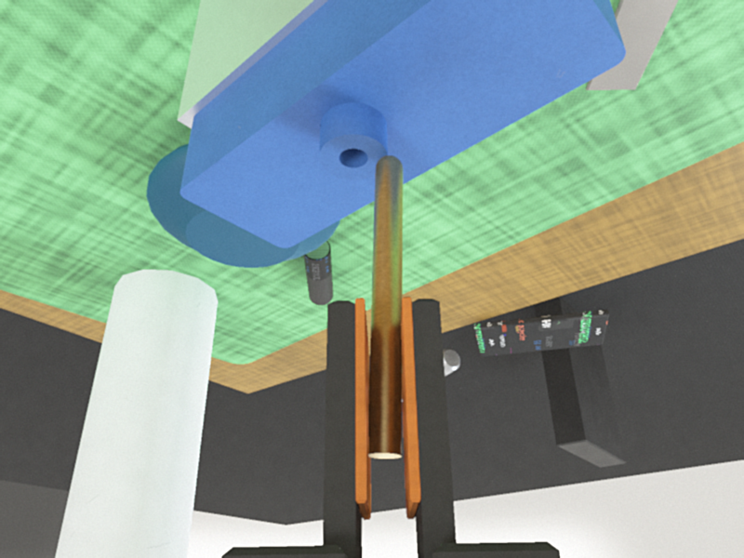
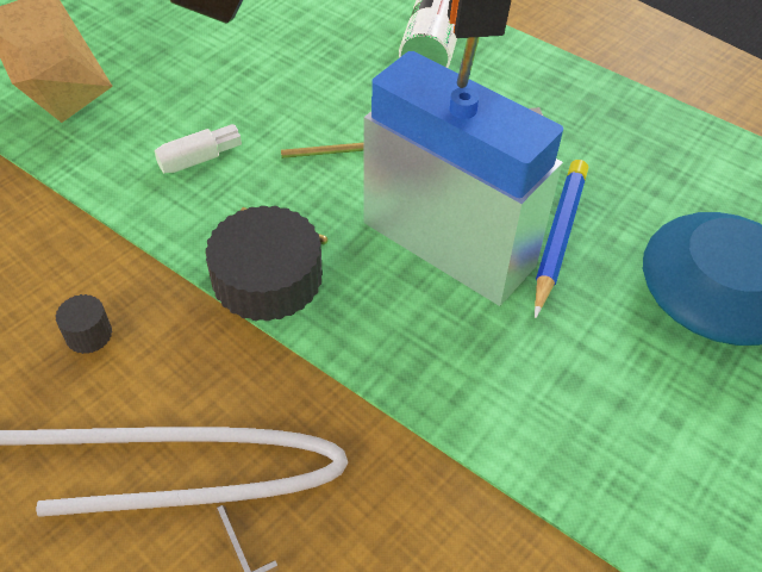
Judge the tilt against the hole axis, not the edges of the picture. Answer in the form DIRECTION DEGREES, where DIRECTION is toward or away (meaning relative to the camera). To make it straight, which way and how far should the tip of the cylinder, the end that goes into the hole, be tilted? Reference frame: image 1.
away 5
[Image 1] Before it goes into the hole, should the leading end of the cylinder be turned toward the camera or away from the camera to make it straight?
away
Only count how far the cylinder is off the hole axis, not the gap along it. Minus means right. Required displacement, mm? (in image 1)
6.4 mm
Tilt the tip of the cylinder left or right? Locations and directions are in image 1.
Left
